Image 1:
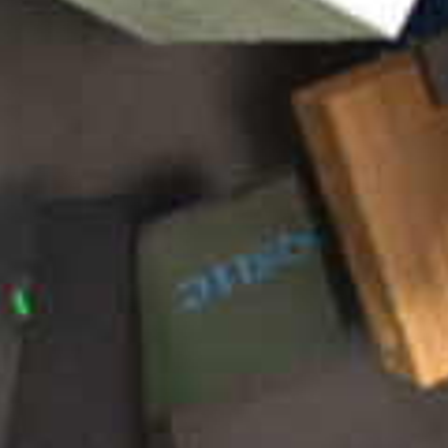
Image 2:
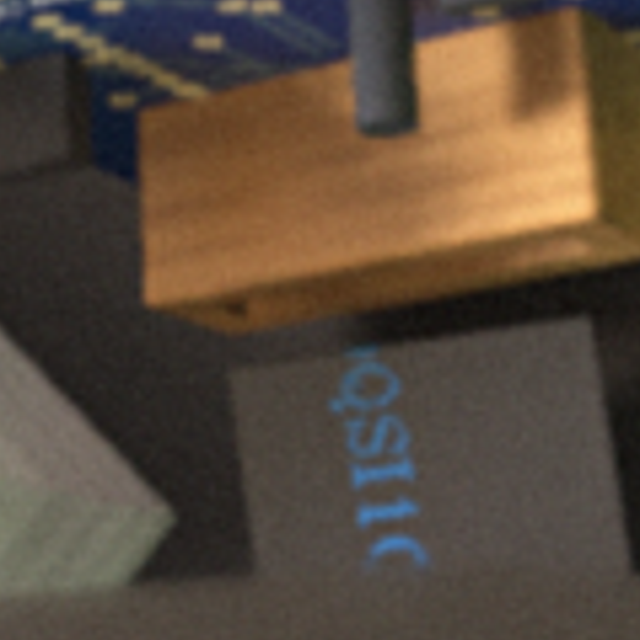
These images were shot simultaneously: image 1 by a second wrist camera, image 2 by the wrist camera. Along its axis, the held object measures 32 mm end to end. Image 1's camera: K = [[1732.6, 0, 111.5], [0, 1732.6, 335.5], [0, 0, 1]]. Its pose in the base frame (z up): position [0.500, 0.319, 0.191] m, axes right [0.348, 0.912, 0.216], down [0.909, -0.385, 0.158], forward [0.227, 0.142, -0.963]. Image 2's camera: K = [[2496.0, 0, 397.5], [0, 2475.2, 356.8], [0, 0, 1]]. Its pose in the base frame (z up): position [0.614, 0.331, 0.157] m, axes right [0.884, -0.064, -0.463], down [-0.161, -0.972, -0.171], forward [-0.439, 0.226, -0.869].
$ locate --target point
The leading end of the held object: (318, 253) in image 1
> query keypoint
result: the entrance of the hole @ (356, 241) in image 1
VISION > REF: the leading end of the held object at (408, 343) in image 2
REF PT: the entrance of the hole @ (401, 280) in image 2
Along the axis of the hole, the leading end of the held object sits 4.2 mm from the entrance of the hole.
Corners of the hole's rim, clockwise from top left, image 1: (310, 126), (324, 128), (402, 355), (387, 348)
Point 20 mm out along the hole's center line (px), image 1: (189, 312)
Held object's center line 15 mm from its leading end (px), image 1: (192, 308)
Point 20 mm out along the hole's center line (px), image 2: (421, 577)
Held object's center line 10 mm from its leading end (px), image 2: (431, 491)
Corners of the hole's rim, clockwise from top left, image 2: (214, 307), (569, 237), (597, 251), (248, 319)
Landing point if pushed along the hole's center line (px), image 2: (404, 283)
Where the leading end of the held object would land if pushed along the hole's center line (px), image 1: (353, 238)

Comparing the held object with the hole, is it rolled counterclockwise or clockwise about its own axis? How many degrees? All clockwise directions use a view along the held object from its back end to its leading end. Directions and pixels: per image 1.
26° clockwise

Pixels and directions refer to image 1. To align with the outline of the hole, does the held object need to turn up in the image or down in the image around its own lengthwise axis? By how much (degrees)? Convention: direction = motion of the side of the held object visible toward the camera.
26° up

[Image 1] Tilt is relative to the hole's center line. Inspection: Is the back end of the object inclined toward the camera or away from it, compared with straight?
The back end is inclined 6° away from the camera.

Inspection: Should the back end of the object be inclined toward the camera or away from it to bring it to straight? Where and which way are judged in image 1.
The back end should be inclined 6° toward the camera.

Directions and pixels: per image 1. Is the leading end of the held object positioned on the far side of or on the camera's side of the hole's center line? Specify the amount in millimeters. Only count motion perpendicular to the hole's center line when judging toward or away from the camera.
1 mm to the far side

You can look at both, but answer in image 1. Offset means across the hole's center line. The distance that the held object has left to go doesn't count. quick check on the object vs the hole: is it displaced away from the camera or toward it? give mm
away from the camera, 1 mm

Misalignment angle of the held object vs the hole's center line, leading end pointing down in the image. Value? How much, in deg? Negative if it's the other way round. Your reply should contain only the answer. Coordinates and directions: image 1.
-1

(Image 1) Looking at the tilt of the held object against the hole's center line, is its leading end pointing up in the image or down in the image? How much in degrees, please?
1° up
